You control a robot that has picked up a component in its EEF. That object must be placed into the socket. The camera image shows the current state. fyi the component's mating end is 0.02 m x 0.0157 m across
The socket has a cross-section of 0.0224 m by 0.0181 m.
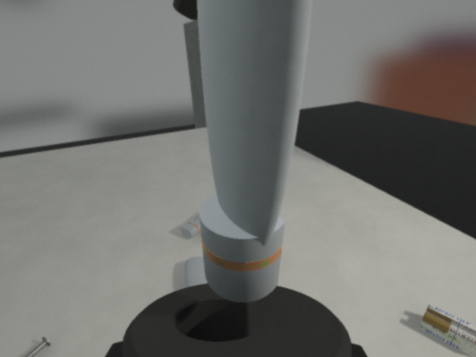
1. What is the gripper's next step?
Swing the component's rear end 31 degrees farther from the camera, pivoting on its tip. Twist it 27 degrees clockwise, as seen from its rear end. Move the component 0.6 cm left and 0.4 cm closer to the camera. Then slide it straight in.
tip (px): (242, 271)
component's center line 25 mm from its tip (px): (243, 192)
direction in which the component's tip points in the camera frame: [0.00, 0.84, 0.55]
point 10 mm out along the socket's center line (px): (219, 276)
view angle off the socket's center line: 64 degrees
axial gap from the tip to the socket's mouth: 1.0 cm
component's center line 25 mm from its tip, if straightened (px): (243, 177)
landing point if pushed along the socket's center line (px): (242, 308)
